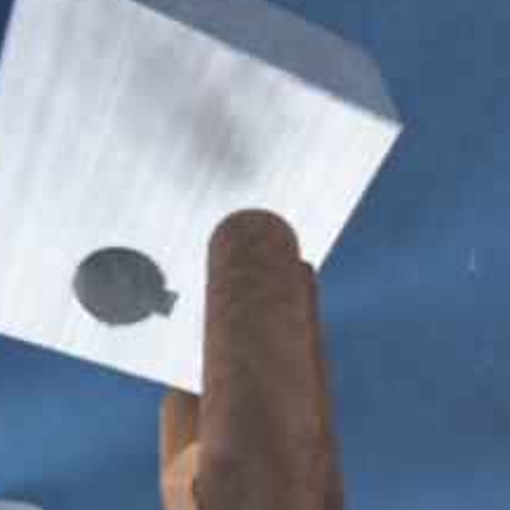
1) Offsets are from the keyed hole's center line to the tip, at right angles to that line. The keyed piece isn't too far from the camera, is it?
No, it isn't.
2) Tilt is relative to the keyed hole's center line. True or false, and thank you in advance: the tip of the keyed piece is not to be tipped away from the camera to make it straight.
True
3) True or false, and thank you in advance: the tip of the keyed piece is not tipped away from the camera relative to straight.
False
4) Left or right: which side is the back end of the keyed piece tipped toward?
Left
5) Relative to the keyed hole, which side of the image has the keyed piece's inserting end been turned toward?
Right
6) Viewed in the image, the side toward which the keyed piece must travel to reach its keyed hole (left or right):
Left
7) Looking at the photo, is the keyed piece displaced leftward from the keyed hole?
No
